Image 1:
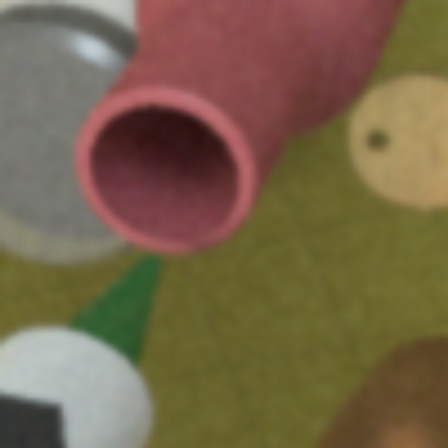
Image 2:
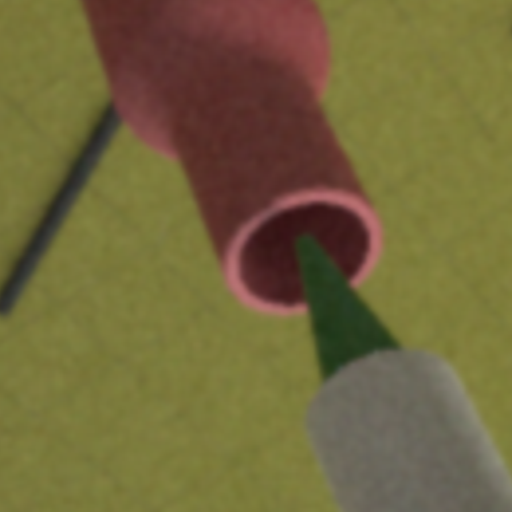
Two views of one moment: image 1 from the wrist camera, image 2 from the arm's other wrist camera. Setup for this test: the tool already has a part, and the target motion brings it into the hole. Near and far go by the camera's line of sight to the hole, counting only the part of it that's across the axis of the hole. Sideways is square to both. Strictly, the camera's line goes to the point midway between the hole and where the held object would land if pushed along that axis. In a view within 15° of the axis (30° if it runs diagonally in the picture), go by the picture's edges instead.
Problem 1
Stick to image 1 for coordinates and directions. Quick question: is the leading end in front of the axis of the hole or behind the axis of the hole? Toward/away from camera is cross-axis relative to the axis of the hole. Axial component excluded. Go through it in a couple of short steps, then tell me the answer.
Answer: Image 1: leading end at (153, 261), hole at (163, 174)
Image 2: leading end at (305, 242), hole at (304, 255)
Let g be the gap along the axis, d the offset away from image 1's camera, and s the offset to the right in image 1
s ≈ 3.6 mm
In image 1 it looks 7.7 mm out along the axis: 0.54 g + 0.84 d - 0.01 s = 7.7
In image 2 it looks -1.2 mm out along the axis: 0.7 g - 0.57 d - 0.42 s = -1.2
Solving: g = 5.2 mm, d = 5.9 mm
=> behind

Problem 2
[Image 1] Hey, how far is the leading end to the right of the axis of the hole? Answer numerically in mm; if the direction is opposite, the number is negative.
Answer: +3.6
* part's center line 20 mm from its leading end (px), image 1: (85, 372)
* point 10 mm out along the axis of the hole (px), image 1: (132, 223)
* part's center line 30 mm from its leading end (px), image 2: (400, 445)
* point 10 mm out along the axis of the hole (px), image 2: (332, 315)
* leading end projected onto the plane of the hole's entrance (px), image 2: (291, 211)
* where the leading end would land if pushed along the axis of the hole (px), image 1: (169, 235)
